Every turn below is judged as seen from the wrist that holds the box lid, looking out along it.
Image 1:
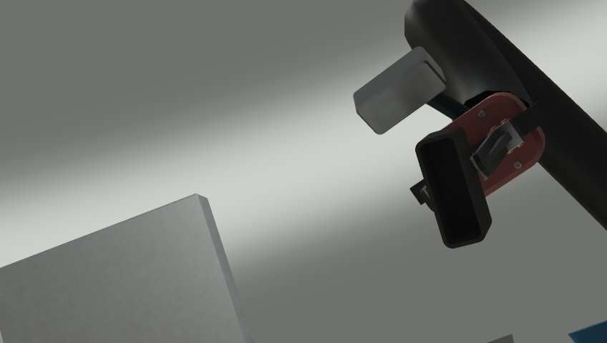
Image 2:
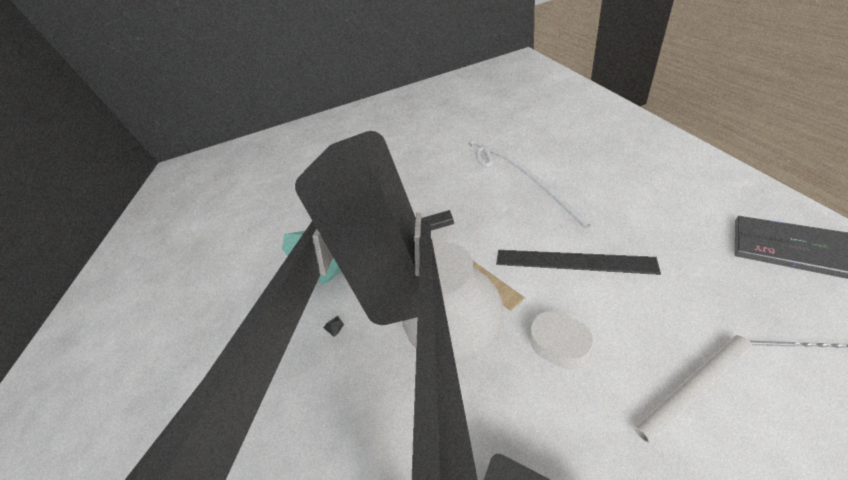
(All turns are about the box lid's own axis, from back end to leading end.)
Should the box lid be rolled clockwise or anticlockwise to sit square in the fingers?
clockwise
